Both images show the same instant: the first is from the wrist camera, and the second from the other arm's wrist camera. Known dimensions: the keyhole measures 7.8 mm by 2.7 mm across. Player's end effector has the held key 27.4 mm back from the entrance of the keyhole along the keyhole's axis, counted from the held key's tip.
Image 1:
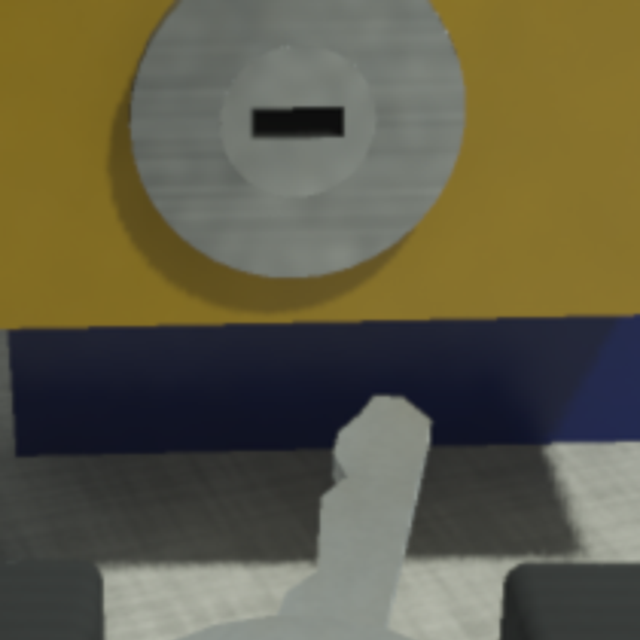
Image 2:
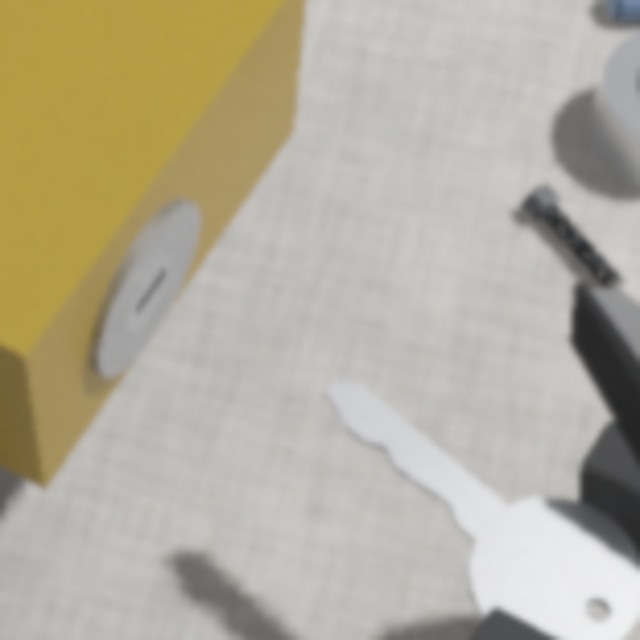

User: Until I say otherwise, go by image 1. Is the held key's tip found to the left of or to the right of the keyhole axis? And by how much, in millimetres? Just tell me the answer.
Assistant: 2.1 mm right
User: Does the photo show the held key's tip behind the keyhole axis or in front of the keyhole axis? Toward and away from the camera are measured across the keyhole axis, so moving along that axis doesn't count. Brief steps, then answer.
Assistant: Image 1: tip at x=388, y=408, keyhole at x=298, y=122
Image 2: tip at x=329, y=389, keyhole at x=150, y=291
Let g be the gap along the axis, d the offset away from image 1's camera, and s the offset to the right in image 1
s ≈ 2.1 mm
In image 1 it looks 22.0 mm out along the axis: 0.37 g + 0.93 d - 0.01 s = 22.0
In image 2 it looks 29.9 mm out along the axis: 0.96 g + 0.27 d + 0.06 s = 29.9
Solving: g = 27.4 mm, d = 12.8 mm
So: Behind
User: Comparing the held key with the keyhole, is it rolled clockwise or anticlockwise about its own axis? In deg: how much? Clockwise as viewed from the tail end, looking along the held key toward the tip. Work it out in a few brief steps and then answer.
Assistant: Across its tip, its midline runs from x=374, y=406 to x=401, y=409
Matched to the keyhole, that would run from x=374, y=406 to x=401, y=409
So it's rolled about 0°
So: 0°
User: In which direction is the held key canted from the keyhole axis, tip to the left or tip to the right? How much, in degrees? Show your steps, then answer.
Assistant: Tip at x=388, y=408
20 mm back along its center line: x=351, y=548
If it were straight, that would be at x=421, y=550
The difference has a component of 67.3 px to the left
At about 14.65 px/mm, that's 67.3 / 14.65 = 4.6 mm
Its tail end leans asin(4.6 / 20) = 13° that way, so its tip points to the right
So: 13° right
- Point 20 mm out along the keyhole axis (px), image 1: x=318, y=222
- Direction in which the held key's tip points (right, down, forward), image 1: [0.20, -0.60, 0.77]
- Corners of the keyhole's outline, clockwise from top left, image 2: x=164, y=266, x=164, y=276, x=136, y=315, x=136, y=306
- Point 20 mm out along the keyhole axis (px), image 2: x=271, y=353
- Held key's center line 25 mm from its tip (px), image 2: x=459, y=498
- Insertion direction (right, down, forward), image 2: [-0.86, -0.44, 0.26]
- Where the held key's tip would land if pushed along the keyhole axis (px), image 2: x=169, y=306
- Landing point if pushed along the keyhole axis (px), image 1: x=352, y=254
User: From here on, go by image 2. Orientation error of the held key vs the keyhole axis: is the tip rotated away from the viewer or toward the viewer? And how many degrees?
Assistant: 6° away
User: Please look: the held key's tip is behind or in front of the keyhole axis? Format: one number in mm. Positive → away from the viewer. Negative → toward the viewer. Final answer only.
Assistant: 13.0
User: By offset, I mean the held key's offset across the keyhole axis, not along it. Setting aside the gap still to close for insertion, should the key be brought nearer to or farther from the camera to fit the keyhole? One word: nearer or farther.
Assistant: nearer
